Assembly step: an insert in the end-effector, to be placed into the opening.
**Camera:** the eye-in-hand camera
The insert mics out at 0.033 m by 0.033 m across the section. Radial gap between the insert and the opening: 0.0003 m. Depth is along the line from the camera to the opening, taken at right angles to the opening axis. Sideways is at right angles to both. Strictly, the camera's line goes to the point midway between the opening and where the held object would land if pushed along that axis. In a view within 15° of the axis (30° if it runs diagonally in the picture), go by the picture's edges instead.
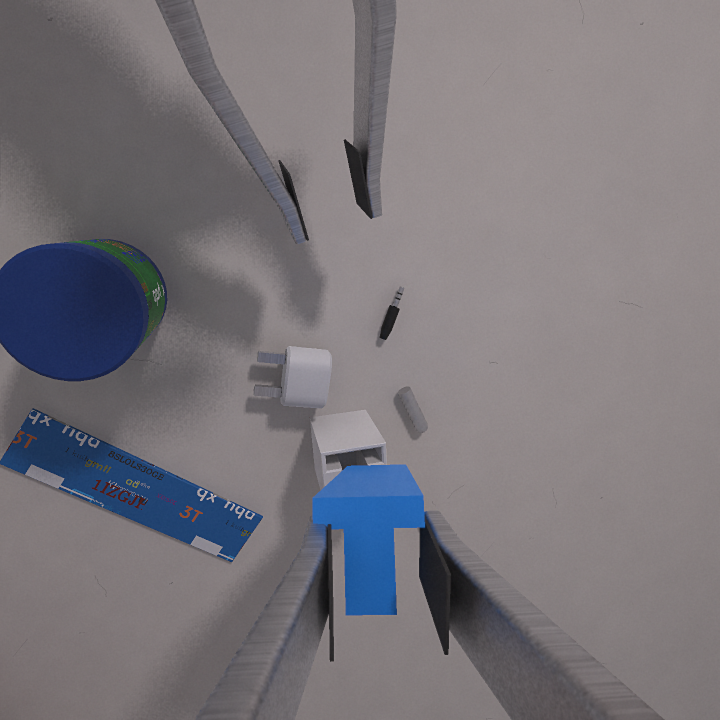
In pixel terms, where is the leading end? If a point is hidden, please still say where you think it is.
(377, 495)
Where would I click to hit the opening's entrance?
(355, 477)
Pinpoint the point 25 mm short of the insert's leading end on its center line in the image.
(376, 501)
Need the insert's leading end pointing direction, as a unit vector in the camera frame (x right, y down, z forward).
[0.05, 0.14, 0.99]
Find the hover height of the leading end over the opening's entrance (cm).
2.07
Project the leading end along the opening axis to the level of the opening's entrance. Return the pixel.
(369, 477)
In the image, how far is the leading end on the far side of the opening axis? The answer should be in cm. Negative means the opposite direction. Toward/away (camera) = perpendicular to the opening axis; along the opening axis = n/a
+0.35
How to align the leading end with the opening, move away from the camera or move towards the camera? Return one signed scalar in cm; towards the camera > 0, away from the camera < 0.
+0.35
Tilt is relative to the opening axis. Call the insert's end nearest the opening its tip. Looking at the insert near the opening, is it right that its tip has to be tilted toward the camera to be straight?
Yes
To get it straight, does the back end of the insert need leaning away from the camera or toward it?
Away from the camera
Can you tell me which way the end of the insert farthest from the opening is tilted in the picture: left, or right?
Left
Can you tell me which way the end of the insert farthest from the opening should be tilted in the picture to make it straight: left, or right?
Right
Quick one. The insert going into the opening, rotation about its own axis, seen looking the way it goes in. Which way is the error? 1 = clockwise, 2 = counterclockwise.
1
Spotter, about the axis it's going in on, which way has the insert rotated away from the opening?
Clockwise
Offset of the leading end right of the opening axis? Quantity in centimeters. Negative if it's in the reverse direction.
+0.74
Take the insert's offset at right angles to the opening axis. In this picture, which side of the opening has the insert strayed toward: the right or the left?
It has strayed toward the right.
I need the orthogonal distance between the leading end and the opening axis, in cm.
0.82
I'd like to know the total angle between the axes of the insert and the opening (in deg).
28
